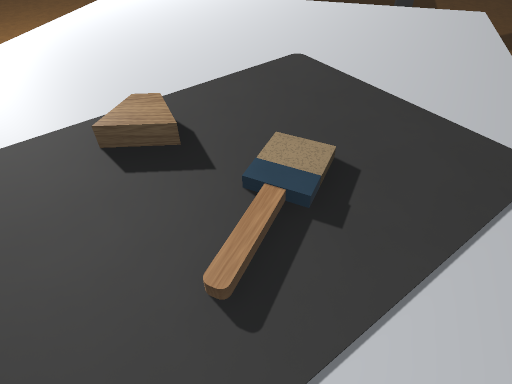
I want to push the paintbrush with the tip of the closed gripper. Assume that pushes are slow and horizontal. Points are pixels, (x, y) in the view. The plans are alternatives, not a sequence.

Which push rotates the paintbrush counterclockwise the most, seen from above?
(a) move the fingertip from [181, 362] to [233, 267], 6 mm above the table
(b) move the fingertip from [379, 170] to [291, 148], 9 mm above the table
(b)

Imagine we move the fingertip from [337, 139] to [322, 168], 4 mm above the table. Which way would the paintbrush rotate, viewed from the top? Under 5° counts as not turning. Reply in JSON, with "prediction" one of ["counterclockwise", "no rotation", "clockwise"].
{"prediction": "clockwise"}

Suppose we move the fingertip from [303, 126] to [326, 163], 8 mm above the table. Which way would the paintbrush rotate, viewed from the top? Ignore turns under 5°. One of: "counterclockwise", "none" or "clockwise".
clockwise

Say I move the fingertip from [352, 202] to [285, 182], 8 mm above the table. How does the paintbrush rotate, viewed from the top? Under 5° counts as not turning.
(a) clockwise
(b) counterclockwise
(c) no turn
b

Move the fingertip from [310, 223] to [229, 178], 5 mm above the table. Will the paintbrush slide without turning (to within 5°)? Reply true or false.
false

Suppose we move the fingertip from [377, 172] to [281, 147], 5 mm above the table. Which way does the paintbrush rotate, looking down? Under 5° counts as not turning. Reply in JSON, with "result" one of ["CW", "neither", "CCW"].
{"result": "CCW"}

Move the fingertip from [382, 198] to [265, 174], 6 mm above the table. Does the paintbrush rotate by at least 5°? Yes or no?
Yes

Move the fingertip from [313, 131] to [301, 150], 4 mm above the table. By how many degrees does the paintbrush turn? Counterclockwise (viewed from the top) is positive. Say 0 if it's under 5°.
0

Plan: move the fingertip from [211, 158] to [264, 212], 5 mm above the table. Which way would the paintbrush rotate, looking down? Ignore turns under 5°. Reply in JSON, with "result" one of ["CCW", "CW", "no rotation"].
{"result": "CCW"}

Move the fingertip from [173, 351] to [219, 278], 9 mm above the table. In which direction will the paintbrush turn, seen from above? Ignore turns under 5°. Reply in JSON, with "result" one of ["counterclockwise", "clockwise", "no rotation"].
{"result": "no rotation"}
